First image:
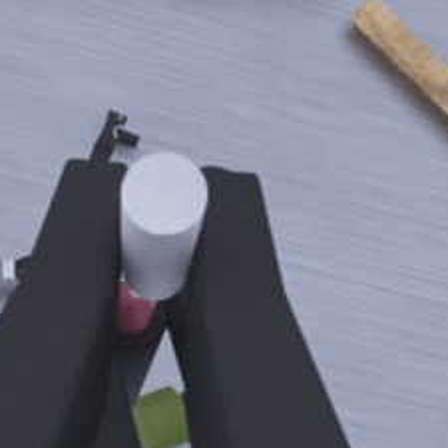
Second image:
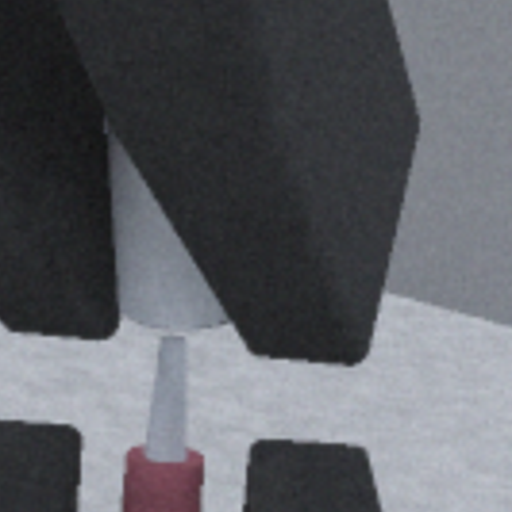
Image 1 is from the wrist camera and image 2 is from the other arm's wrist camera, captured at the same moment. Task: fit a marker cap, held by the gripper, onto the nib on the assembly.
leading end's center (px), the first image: (154, 268)
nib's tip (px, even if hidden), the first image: (145, 270)
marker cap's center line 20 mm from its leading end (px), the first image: (158, 237)
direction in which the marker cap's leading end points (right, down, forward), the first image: [-0.14, 0.28, 0.95]
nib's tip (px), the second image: (174, 338)
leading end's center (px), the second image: (187, 307)
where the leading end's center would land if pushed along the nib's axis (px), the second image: (185, 342)
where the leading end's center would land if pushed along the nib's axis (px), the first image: (152, 274)

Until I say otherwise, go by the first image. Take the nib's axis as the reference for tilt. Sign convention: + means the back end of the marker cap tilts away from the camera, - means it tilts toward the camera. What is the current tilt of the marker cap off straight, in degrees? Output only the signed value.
-9

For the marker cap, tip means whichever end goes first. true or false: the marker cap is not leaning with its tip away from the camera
false

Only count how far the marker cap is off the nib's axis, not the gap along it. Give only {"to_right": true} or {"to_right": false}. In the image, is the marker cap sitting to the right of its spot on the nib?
{"to_right": true}

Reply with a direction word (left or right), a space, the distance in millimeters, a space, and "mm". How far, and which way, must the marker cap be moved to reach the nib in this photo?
left 1.1 mm

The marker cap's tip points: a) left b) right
b
